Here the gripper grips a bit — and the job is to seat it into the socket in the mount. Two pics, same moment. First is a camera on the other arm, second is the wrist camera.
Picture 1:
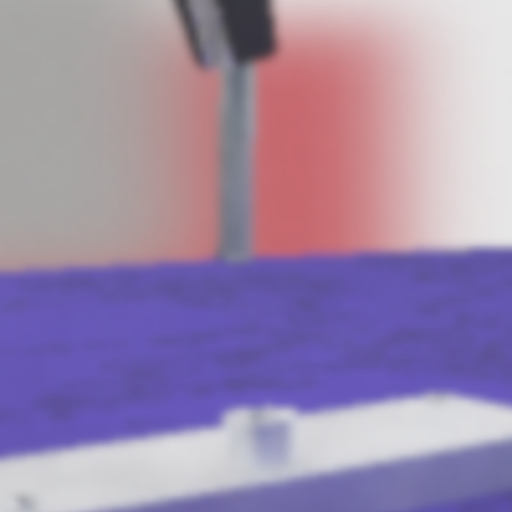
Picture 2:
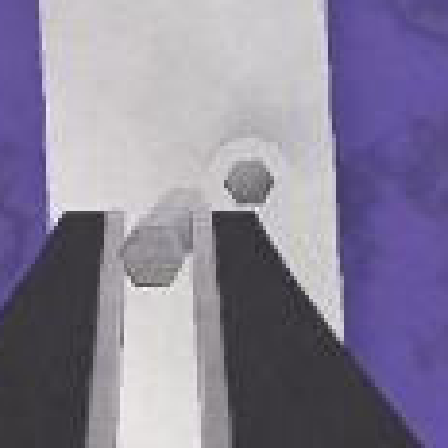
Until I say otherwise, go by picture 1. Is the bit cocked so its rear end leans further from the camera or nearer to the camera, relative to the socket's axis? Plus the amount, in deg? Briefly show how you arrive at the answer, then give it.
If it were straight, the bit would be seen about 86° from end-on
It's seen about 91° from end-on
Its rear end leans 91 - 86 = 5° further from the camera, so its tip points nearer to the camera
=> further, 5 degrees
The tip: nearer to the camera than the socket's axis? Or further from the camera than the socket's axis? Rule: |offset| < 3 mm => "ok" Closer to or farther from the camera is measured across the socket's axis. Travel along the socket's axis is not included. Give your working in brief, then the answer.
Tip at (234, 262), socket at (260, 415)
Gap along the axis ≈ 22.0 mm
Pushed straight in, it lands at (240, 407)
Its miss has a component of 8.5 px further from the camera
Scale that way ≈ 1.21 px/mm
Offset = 8.5 / 1.21 = 7.0 mm
=> further
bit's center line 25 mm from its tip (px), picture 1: (237, 96)
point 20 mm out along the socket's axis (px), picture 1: (255, 278)
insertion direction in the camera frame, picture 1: [0.03, 0.99, 0.15]
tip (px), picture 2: (185, 210)
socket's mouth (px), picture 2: (249, 182)
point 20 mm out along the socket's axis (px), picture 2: (256, 211)
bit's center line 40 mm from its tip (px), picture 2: (153, 255)
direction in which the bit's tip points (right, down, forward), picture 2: [0.08, 0.12, 0.99]
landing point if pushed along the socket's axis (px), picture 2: (187, 179)
